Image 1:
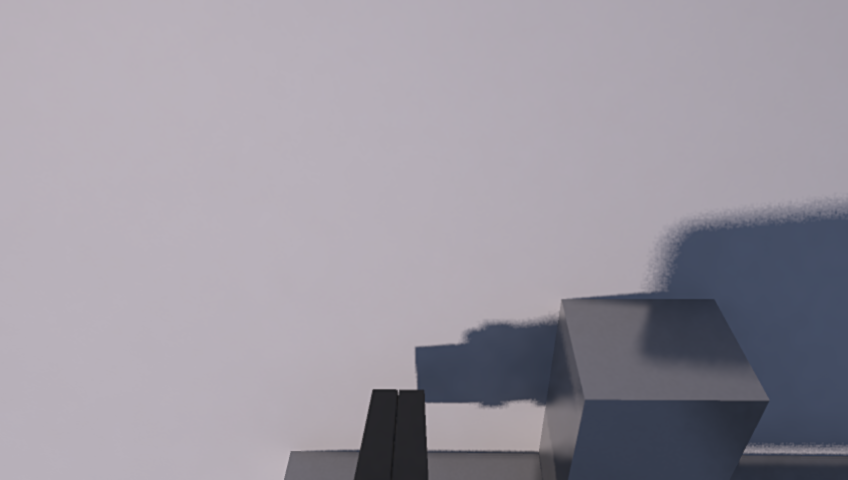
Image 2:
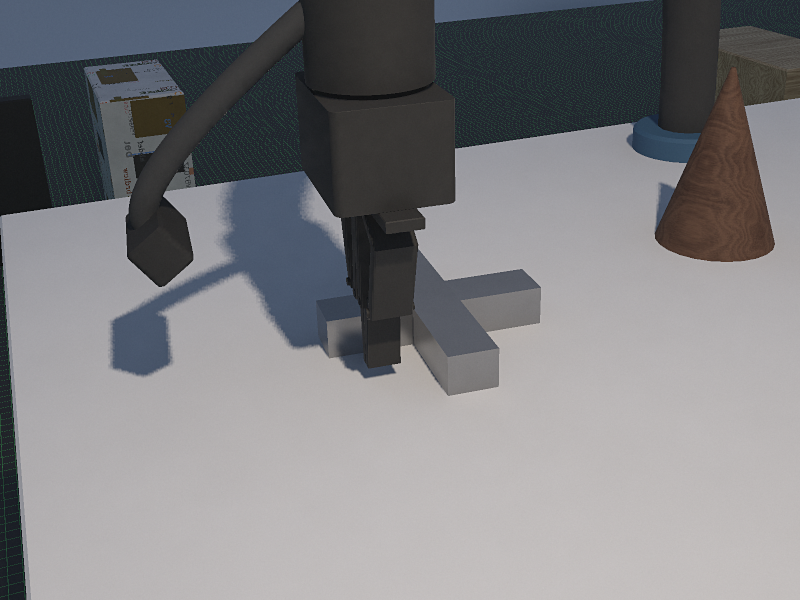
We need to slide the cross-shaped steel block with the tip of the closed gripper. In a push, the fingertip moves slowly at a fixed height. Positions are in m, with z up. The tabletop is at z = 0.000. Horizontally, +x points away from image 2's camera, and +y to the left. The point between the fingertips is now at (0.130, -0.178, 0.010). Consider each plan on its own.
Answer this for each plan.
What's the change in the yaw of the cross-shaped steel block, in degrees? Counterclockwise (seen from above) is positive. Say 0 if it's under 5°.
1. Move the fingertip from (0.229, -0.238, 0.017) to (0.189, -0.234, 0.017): -17
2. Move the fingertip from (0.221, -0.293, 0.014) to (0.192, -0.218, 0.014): 0
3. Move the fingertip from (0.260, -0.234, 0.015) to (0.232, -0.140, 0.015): 42
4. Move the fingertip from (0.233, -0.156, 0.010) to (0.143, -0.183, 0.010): 39
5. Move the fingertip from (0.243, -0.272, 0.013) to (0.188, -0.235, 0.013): -21
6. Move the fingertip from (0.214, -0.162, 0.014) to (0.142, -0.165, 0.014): 35
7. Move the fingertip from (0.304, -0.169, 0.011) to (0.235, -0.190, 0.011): 0
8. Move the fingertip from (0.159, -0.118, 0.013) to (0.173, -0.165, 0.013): 0
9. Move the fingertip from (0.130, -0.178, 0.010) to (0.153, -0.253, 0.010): 39
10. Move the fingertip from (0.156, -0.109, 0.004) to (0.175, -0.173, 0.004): 0
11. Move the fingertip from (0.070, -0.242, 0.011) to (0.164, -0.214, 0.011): 0
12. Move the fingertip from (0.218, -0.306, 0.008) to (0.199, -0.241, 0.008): 0
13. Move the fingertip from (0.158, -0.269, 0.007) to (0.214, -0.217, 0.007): 31
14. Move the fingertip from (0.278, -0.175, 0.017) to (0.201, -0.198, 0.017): 0
